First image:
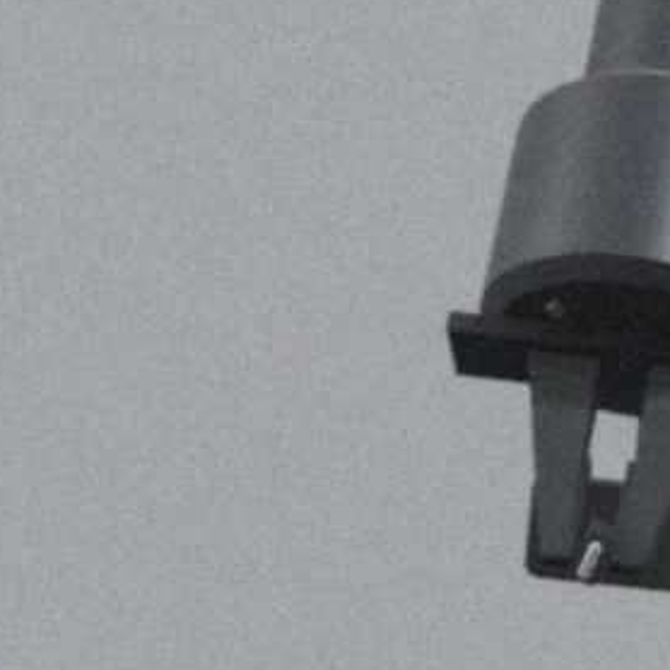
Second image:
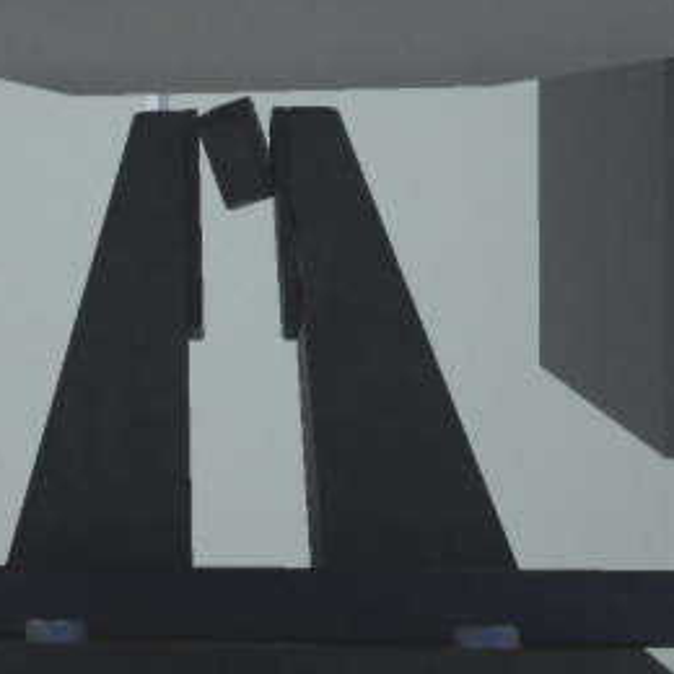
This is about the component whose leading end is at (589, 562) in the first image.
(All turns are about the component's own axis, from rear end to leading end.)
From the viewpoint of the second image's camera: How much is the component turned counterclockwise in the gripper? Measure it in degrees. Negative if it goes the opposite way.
18
